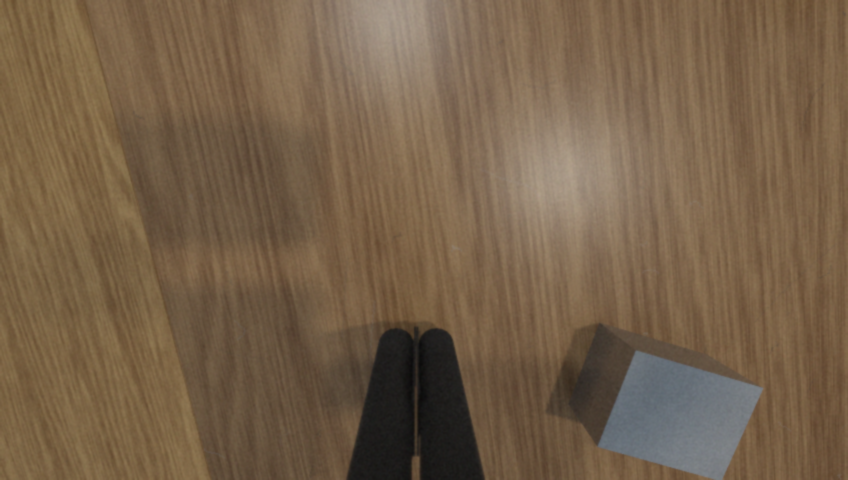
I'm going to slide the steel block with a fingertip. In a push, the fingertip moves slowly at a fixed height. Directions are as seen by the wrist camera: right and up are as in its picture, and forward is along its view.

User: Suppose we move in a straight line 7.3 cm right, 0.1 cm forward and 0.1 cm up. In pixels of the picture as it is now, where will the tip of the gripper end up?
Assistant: (636, 345)

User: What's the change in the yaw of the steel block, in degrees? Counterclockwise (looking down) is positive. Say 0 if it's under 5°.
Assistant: -35
